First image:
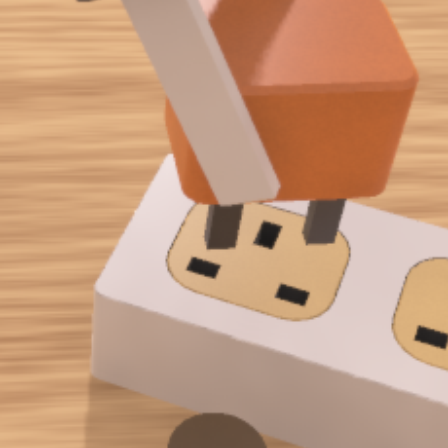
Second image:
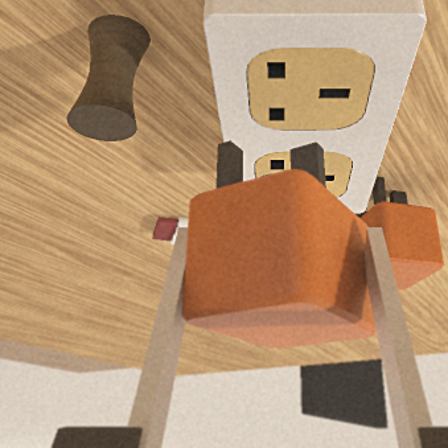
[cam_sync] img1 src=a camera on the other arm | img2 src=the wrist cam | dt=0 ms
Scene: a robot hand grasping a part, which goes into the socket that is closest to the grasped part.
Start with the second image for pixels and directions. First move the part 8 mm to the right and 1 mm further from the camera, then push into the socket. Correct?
Not yet. Turn the part 28° clockwise, as seen from its back end. Then make that move, and push it straight in.
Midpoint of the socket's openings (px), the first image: [259, 254]
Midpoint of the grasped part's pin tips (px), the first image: [259, 212]
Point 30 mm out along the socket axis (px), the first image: [278, 159]
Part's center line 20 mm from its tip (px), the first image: [274, 141]
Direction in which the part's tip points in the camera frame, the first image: [-0.05, 0.65, 0.76]
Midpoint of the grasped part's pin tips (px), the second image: [281, 154]
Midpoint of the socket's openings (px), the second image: [309, 93]
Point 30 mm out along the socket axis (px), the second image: [312, 185]
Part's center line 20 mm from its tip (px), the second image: [283, 223]
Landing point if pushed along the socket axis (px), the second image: [281, 92]
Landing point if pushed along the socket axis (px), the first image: [247, 276]
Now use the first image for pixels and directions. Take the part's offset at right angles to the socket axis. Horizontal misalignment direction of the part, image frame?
left
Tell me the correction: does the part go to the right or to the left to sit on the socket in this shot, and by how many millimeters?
To the right, 2 millimeters
